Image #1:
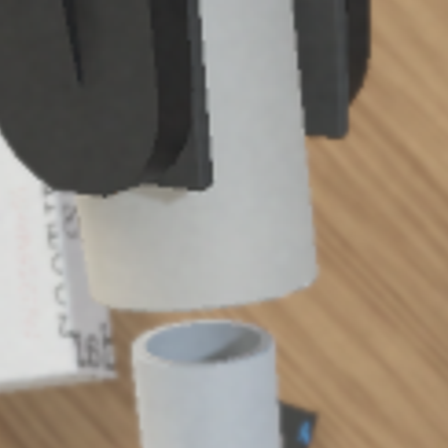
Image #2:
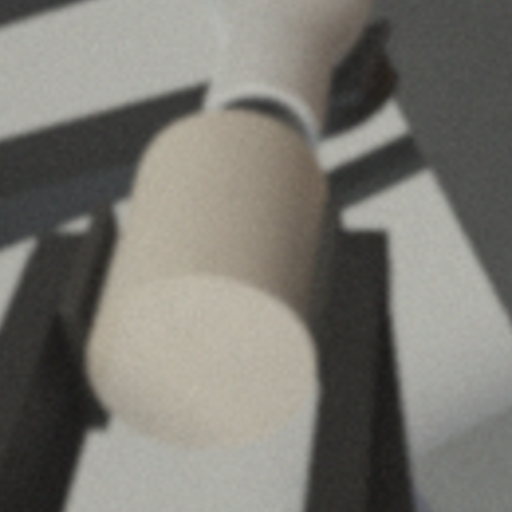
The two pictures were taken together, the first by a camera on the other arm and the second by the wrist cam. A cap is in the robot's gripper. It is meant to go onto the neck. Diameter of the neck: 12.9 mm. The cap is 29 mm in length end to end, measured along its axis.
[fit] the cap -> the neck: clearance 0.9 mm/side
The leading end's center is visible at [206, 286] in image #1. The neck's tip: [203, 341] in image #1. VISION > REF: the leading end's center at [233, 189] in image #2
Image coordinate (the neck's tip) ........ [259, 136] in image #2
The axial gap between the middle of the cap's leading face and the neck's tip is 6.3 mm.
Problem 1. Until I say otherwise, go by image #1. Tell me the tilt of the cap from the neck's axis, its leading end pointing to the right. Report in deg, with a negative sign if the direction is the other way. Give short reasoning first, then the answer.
Leading end at [206, 286]
10 mm back along its center line: [191, 170]
If it were straight, that would be at [196, 172]
The difference has a component of 5.0 px to the left
At about 12.02 px/mm, that's 5.0 / 12.02 = 0.4 mm
Its rear end leans asin(0.4 / 10) = 2° that way, so its leading end points to the right
So: +2
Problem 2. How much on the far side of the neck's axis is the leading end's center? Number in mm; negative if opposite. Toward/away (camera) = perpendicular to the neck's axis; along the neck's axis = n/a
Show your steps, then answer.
Image #1: leading end at [206, 286], neck at [203, 341]
Image #2: leading end at [233, 189], neck at [259, 136]
Let g be the gap along the axis, d the offset away from image #1's camera, and s the offset to the right in image #1
s ≈ 0.7 mm
In image #1 it looks 4.8 mm out along the axis: 0.94 g + 0.34 d = 4.8
In image #2 it looks 6.1 mm out along the axis: 0.59 g - 0.63 d + 0.5 s = 6.1
Solving: g = 6.3 mm, d = -3.2 mm
So: -3.2
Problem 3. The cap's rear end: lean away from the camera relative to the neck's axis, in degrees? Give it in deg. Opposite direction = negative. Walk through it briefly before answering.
If it were straight, the cap would be seen about 73° from end-on
It's seen about 78° from end-on
Its rear end leans 78 - 73 = 5° further from the camera, so its leading end points nearer to the camera
So: +5
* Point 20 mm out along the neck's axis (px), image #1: [184, 120]
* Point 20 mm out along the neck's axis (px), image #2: [233, 256]
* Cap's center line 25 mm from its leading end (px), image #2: [207, 338]
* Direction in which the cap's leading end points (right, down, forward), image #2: [-0.08, -0.52, 0.85]
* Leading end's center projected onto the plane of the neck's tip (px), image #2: [241, 154]
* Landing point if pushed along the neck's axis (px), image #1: [211, 353]
